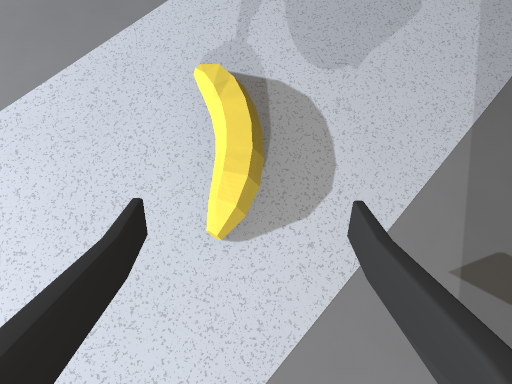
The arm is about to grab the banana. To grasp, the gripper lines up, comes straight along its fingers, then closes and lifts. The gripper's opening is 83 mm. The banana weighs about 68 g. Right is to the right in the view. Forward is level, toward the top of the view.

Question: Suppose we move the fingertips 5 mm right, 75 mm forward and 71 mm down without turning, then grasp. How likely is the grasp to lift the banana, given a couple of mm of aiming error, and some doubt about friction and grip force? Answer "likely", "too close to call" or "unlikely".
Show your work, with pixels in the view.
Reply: Open fingertips: (194, 144) and (315, 146)
Their height above the table: 12 mm
Way in: clear.
The fingers overlap it by 33 mm from their tips.
Width at the pads: 33 mm
Once gripped, the pads press on it about 5° from head-on.
Weight: about 68 g
Center of mass: (231, 135)
The pads can hold that.
Answer: likely
